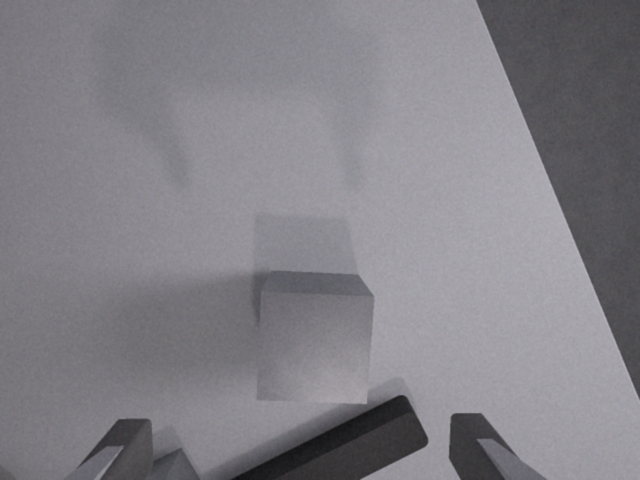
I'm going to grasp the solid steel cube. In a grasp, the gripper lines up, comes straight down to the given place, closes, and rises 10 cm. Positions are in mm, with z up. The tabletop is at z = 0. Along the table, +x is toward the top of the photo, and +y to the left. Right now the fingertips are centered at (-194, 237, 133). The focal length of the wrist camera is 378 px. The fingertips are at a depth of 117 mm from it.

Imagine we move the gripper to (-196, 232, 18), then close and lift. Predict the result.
It's held firmly, and lifts cleanly.
